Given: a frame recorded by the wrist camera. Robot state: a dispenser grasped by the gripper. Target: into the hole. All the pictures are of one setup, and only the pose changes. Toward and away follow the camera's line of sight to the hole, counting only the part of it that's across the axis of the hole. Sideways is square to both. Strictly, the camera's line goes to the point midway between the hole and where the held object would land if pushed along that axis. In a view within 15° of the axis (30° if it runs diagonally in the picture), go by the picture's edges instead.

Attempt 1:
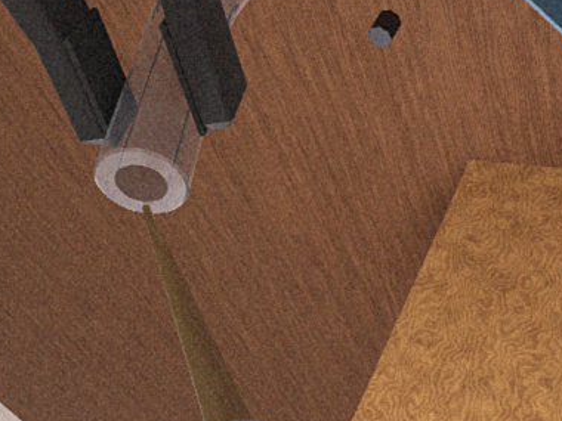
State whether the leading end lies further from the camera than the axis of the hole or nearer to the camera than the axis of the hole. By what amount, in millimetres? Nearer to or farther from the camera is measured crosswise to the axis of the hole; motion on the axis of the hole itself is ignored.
further, 4.5 mm
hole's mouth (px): (141, 183)
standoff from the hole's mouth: 0.4 mm

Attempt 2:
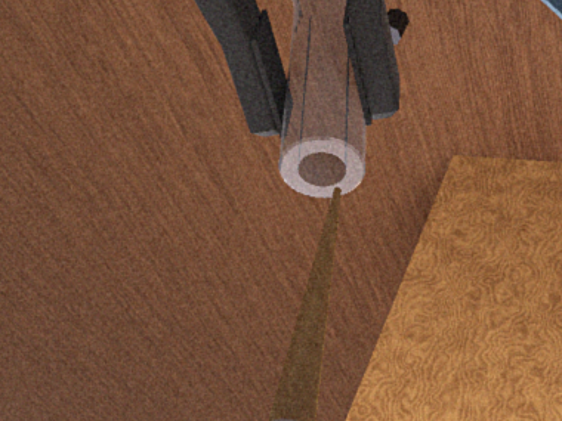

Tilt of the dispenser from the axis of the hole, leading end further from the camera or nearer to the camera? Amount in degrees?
nearer, 4°

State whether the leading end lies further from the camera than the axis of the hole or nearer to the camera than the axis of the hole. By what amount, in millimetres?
nearer, 2.5 mm
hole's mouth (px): (322, 169)
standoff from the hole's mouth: 6.5 mm

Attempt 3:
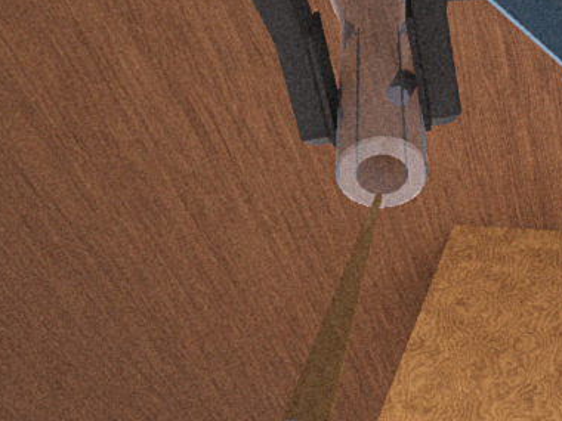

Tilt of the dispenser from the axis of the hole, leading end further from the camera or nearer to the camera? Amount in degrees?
nearer, 8°

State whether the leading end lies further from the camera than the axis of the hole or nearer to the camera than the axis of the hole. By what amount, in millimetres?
further, 4.0 mm
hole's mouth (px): (381, 174)
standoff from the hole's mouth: 0.3 mm

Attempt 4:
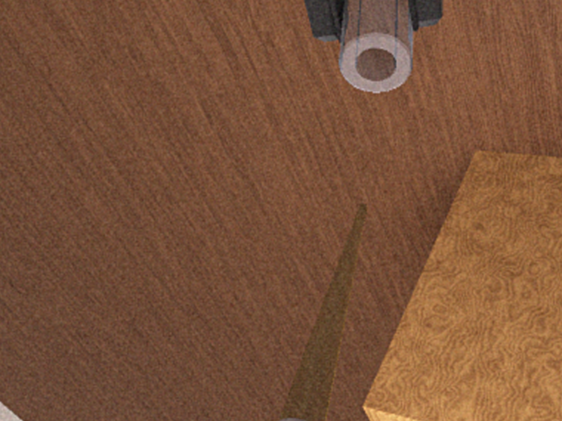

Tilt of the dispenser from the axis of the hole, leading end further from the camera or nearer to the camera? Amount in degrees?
0°

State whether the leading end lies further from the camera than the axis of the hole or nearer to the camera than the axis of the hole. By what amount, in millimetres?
nearer, 2.6 mm
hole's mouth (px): (375, 64)
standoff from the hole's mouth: 38.1 mm

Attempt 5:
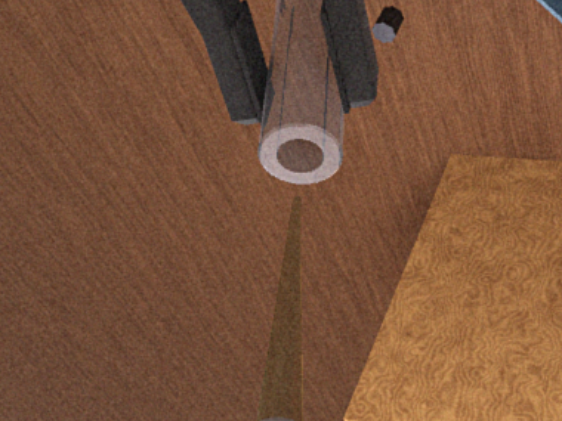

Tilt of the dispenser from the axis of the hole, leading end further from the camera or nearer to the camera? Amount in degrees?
0°

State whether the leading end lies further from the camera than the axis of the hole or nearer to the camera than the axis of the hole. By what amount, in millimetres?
0.0 mm
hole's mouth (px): (300, 156)
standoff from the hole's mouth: 9.4 mm
